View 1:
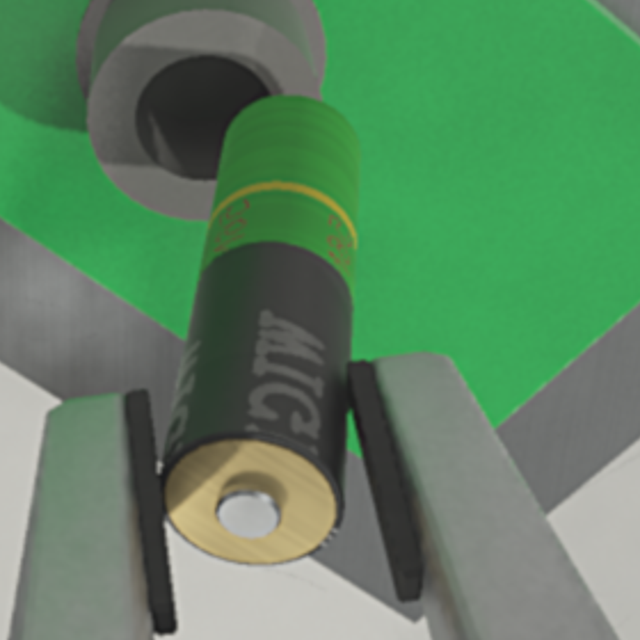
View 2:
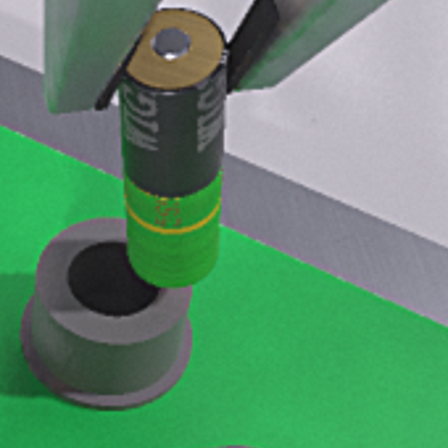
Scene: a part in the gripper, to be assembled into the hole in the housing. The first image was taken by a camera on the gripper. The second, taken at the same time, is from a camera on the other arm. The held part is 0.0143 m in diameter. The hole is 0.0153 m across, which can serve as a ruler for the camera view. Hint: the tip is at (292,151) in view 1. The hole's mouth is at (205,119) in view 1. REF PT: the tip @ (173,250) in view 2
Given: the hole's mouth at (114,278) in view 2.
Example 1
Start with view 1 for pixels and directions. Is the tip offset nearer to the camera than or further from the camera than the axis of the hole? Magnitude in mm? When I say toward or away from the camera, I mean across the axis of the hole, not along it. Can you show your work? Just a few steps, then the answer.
View 1: tip at (292,151), hole at (205,119)
View 2: tip at (173,250), hole at (114,278)
Let g be the gap along the axis, d the offset away from view 1's camera, and s the offset to the right in view 1
s ≈ 8.7 mm
In view 1 it looks 4.0 mm out along the axis: 0.45 g + 0.89 d - 0.06 s = 4.0
In view 2 it looks 5.7 mm out along the axis: 0.6 g - 0.72 d + 0.35 s = 5.7
Solving: g = 6.5 mm, d = 1.8 mm
=> further, 1.8 mm
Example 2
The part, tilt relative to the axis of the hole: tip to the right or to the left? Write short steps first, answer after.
Tip at (292,151)
50 mm back along its center line: (249,504)
If it were straight, that would be at (350,467)
The difference has a component of 104.2 px to the left
At about 13.43 px/mm, that's 104.2 / 13.43 = 7.8 mm
Its back end leans asin(7.8 / 50) = 9° that way, so its tip points to the right
=> right
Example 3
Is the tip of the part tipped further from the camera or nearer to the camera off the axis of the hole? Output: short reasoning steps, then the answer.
If it were straight, the part would be seen about 28° from end-on
It's seen about 32° from end-on
Its back end leans 32 - 28 = 4° further from the camera, so its tip points nearer to the camera
=> nearer
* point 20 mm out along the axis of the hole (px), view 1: (211,211)
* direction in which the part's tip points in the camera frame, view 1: [0.14, -0.53, 0.83]
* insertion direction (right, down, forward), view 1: [0.00, -0.47, 0.88]
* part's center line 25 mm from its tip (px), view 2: (172,160)
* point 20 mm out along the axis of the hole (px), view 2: (125,200)
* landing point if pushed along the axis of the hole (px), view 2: (168,275)
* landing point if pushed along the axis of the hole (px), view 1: (286,123)
